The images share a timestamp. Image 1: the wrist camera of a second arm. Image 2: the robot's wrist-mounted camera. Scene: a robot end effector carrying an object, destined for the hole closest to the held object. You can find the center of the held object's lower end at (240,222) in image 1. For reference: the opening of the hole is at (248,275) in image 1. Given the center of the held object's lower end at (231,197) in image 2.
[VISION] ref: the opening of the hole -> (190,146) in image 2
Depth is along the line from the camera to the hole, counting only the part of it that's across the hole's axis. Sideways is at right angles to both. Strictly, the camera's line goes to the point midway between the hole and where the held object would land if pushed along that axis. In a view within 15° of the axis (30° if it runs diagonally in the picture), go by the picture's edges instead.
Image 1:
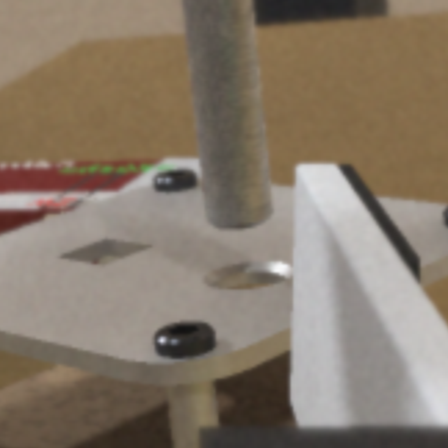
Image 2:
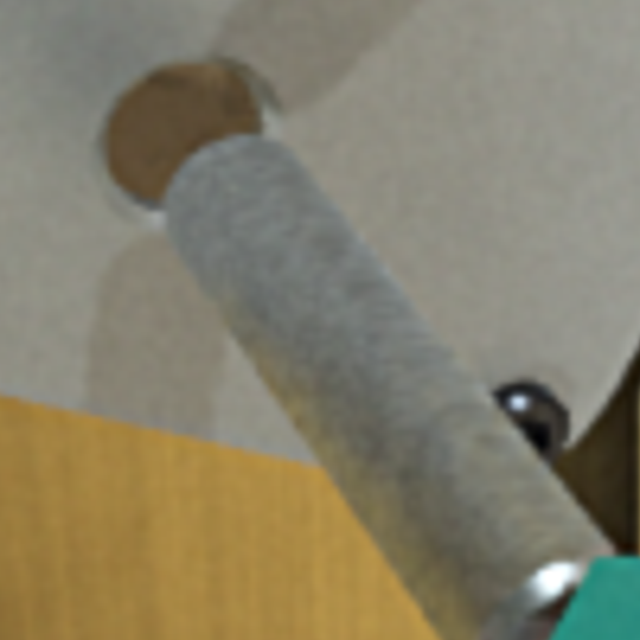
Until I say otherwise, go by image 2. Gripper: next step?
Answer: It's lined up and straight, so slide it straight in.
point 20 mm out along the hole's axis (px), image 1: (230,103)
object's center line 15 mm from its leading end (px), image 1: (226,91)
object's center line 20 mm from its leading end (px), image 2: (384,404)
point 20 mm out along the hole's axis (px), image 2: (332,338)
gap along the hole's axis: 6.3 mm
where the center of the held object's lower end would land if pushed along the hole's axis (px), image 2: (190,141)
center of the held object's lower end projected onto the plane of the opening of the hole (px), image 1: (245,275)
